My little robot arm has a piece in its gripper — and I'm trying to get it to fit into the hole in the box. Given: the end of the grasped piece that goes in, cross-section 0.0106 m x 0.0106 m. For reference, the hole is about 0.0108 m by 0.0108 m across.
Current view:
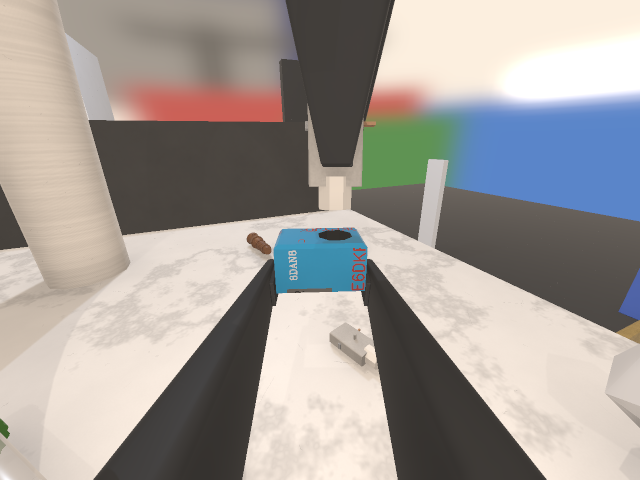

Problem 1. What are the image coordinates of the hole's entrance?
(334, 234)

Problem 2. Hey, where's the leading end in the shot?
(334, 209)

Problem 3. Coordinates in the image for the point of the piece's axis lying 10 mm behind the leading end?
(334, 178)

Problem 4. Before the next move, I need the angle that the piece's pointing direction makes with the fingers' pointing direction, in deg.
8 degrees

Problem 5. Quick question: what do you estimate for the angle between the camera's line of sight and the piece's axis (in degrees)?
86 degrees

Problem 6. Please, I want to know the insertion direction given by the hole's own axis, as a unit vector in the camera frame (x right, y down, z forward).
[0.01, 0.94, 0.33]

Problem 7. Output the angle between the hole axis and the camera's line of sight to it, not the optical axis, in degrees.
72 degrees

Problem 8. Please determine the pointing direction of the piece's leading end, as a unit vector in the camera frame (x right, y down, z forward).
[0.01, 0.98, 0.19]

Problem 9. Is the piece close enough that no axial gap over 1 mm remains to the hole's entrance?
No

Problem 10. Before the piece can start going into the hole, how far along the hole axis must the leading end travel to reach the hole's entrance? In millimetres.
7.9 mm

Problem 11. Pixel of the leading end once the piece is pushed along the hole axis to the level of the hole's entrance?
(334, 231)

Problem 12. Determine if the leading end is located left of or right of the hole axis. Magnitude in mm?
Left, 0.3 mm

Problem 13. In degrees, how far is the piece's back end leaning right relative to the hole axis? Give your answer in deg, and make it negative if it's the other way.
0

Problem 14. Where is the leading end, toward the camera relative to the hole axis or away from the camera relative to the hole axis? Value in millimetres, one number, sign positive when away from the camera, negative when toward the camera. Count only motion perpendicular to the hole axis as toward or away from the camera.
4.2

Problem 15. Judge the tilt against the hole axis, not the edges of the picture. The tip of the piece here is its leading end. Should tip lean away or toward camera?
away

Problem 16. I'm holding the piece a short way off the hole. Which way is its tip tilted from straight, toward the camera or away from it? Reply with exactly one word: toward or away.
toward
